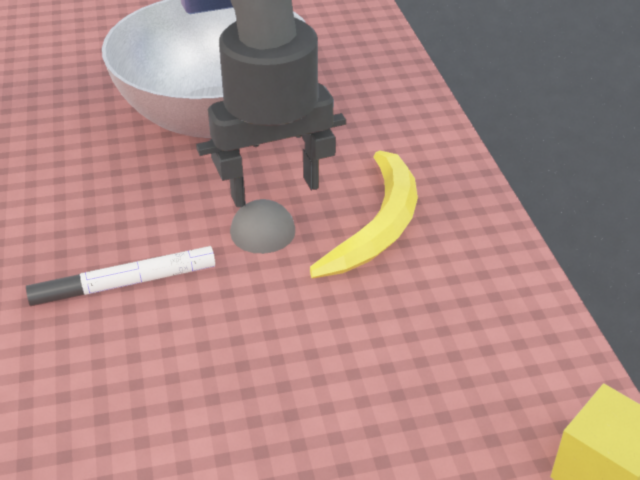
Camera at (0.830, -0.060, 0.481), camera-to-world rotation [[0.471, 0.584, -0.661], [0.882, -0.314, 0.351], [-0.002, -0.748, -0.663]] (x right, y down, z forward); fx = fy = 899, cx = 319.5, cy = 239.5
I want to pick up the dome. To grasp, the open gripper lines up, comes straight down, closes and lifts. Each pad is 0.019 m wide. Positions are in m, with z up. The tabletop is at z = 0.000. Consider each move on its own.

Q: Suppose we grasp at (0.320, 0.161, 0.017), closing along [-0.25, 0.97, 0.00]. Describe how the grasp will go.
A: It slips out of the fingers as they lift.

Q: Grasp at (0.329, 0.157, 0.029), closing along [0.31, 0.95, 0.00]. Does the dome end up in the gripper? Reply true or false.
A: false
